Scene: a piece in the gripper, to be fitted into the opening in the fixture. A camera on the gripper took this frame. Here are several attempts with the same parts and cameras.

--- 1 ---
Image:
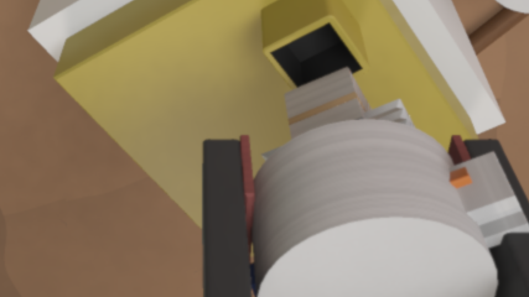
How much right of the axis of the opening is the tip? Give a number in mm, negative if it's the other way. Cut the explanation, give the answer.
1.4

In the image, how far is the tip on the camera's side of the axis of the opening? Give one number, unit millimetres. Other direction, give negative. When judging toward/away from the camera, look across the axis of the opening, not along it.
-4.9

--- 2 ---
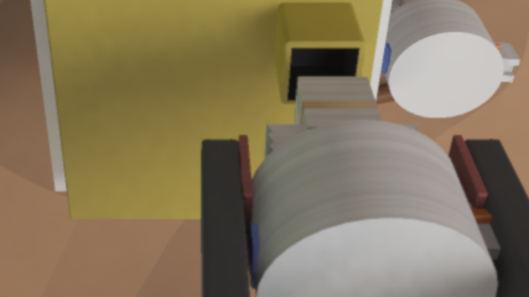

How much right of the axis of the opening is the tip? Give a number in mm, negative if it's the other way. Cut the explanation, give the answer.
0.0

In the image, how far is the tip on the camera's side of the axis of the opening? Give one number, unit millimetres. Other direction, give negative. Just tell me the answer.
0.0

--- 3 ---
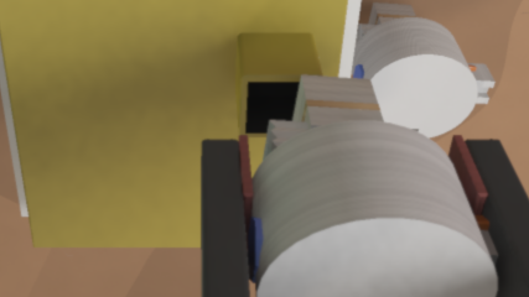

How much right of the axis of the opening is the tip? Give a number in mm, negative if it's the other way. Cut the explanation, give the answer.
11.0

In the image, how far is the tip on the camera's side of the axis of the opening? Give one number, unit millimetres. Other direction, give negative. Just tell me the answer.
2.2
